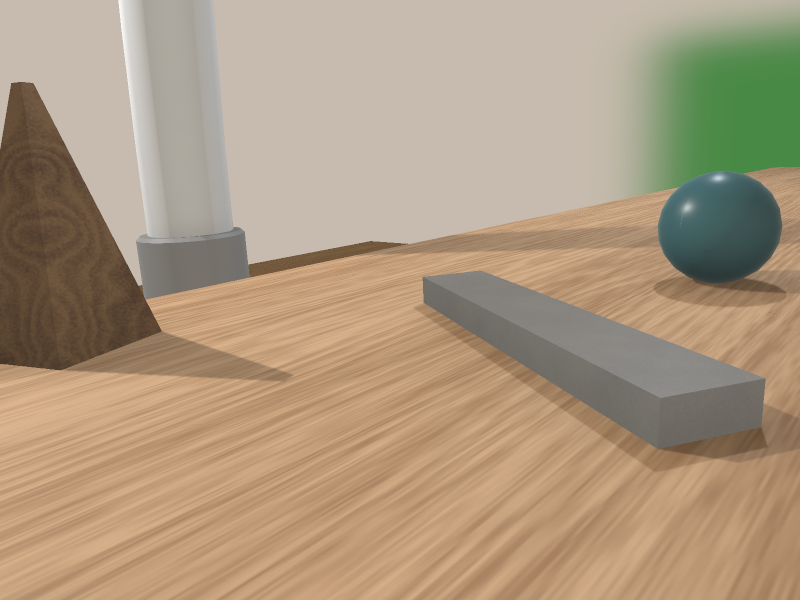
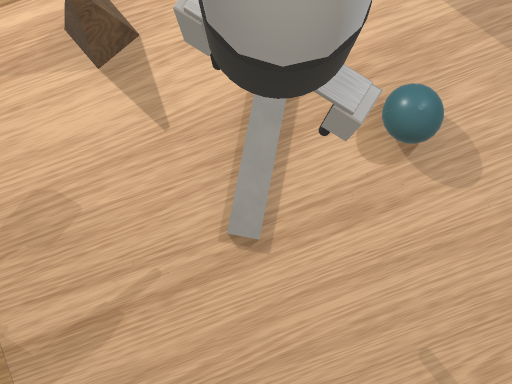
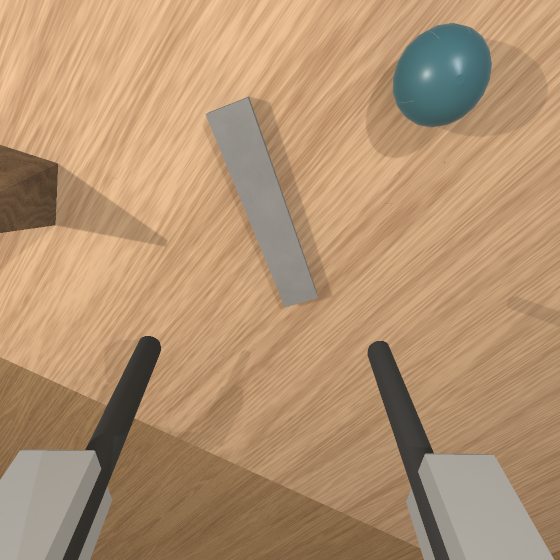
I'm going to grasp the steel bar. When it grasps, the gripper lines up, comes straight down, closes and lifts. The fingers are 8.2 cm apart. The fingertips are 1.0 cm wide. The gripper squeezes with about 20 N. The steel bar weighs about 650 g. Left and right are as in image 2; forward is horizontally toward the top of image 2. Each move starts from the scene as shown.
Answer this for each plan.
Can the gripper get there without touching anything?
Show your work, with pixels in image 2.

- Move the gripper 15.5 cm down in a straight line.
Path of the gripper's tip: (271, 96) to (267, 133)
Height above the table: 19.1 cm to 3.6 cm
Nothing is in the way.
Answer: Yes.

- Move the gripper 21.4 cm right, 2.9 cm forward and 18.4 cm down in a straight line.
Path of the gripper's tip: (271, 96) to (474, 110)
Height above the table: 19.1 cm to 0.7 cm
After 22.5 cm, a finger hits the ball at (405, 87).
Answer: No.

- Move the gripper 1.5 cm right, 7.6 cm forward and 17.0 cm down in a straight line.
Path of the gripper's tip: (271, 96) to (281, 62)
Height above the table: 19.1 cm to 2.1 cm
Nothing is in the way.
Answer: Yes.

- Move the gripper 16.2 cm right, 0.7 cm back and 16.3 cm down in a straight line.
Path of the gripper's tip: (271, 96) to (430, 141)
Height above the table: 19.1 cm to 2.8 cm
After 21.3 cm, a finger hits the ball at (386, 113).
Answer: No.

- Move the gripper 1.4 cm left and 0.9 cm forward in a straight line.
Path of the gripper's tip: (271, 96) to (252, 84)
Height above the table: 19.1 cm to 19.1 cm
Nothing is in the way.
Answer: Yes.
